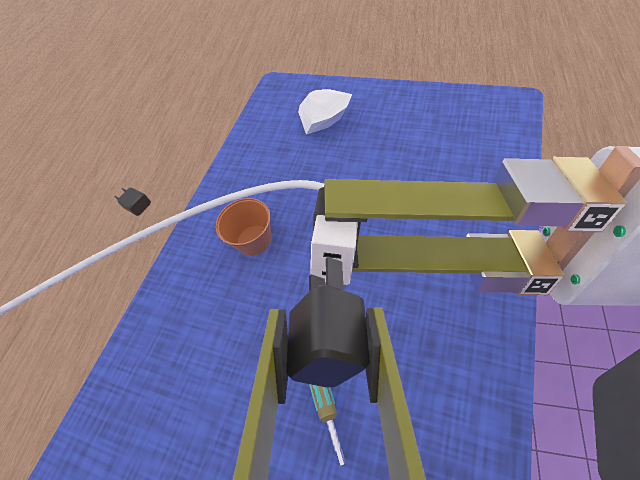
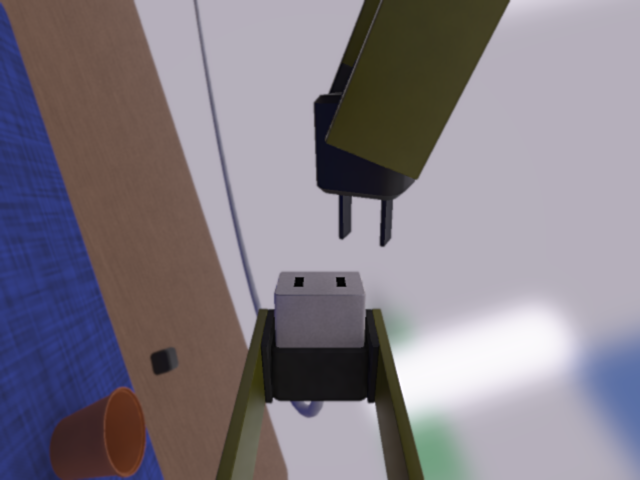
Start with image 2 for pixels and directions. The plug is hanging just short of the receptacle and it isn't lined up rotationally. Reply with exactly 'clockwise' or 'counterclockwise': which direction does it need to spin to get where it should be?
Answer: counterclockwise

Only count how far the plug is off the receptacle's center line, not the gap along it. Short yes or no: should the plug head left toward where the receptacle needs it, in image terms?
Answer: Yes

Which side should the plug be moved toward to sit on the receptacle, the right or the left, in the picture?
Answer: left

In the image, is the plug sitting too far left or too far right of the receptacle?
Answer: Right

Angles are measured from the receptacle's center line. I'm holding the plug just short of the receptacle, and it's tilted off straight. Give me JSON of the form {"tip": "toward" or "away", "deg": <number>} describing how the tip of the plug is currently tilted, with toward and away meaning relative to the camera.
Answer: {"tip": "away", "deg": 8}

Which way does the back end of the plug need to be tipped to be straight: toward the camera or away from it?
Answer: The back end needs to be tipped away from the camera.

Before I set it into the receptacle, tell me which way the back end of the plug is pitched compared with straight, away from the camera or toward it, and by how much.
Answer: Toward the camera by 8°

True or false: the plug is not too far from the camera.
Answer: False

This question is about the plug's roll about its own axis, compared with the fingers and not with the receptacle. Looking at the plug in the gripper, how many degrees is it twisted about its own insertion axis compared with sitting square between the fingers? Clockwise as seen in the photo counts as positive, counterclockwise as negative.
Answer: 31°
